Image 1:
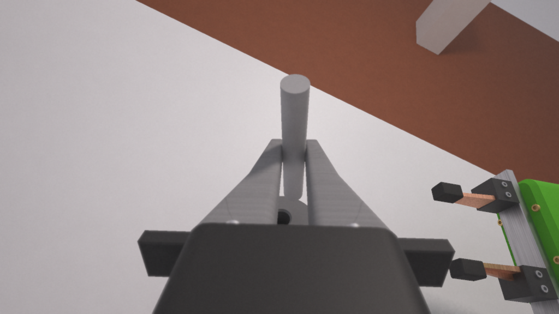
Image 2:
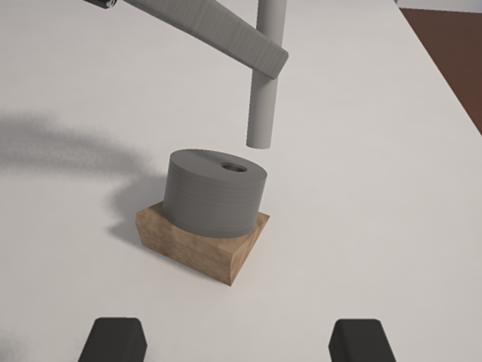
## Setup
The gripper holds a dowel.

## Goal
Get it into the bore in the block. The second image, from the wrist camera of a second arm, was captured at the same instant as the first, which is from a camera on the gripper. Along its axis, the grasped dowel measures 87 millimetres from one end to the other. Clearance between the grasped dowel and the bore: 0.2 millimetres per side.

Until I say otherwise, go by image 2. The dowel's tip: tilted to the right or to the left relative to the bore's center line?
Right
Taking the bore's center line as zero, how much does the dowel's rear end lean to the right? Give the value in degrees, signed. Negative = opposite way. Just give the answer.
-7
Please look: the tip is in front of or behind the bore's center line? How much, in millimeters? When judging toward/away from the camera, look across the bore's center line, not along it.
In front, 7.6 mm
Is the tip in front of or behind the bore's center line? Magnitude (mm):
In front, 7.6 mm
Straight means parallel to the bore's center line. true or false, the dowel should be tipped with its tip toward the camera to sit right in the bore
true
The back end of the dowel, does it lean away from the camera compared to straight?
No
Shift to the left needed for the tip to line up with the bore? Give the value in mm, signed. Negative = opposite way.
10.0
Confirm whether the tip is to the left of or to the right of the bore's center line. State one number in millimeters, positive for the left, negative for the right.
-10.0
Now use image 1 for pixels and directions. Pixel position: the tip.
(293, 192)
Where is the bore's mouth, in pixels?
(280, 218)
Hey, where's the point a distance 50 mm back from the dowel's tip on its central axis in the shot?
(294, 142)
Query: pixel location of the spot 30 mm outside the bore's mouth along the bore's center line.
(277, 189)
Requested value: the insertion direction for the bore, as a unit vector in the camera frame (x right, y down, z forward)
[0.06, 0.71, 0.70]
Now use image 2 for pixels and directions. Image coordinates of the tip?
(258, 145)
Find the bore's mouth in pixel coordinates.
(233, 167)
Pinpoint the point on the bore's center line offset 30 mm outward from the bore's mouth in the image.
(245, 112)
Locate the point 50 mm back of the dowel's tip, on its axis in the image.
(269, 37)
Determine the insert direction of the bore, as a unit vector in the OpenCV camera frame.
[-0.21, 0.93, 0.31]
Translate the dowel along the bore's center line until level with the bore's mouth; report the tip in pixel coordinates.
(251, 175)
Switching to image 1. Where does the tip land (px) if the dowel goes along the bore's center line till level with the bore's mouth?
(293, 207)
